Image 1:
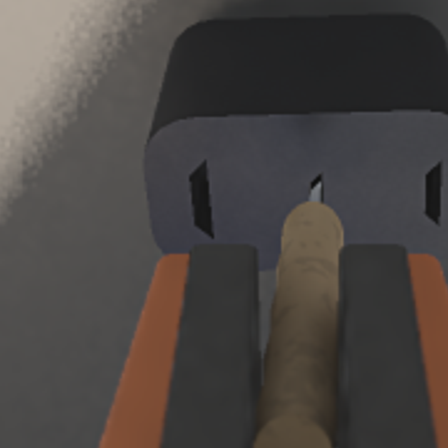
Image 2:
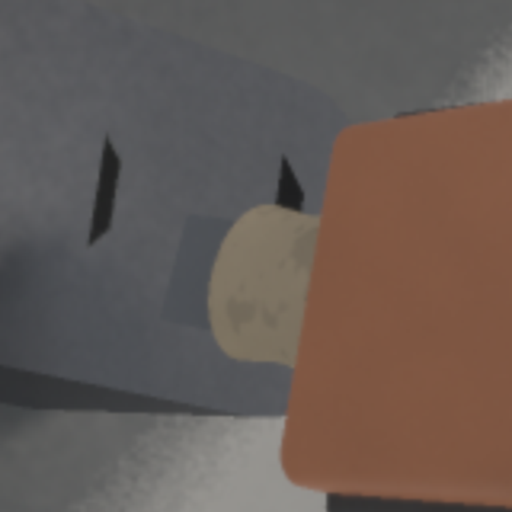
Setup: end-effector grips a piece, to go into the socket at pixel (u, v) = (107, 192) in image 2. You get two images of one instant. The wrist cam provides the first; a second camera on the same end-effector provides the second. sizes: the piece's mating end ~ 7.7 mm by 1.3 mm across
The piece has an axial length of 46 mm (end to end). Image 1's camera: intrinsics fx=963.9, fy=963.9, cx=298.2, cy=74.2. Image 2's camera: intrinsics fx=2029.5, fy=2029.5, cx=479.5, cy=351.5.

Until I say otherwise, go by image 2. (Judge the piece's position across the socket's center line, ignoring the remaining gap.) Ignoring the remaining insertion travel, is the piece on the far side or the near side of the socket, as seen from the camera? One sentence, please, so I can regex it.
It is on the near side.
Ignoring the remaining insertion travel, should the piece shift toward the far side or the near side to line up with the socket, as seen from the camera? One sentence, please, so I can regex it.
It should shift toward the far side.
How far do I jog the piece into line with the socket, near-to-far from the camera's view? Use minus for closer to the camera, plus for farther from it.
+2 mm
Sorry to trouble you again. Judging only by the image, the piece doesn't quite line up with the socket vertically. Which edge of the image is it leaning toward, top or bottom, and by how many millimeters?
Bottom, 6 mm
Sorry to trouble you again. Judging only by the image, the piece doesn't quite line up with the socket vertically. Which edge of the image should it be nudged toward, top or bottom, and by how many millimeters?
Top, 6 mm
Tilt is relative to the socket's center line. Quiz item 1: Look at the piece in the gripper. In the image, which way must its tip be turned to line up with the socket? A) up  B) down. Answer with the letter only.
B
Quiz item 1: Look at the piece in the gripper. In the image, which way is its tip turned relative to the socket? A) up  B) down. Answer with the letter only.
A
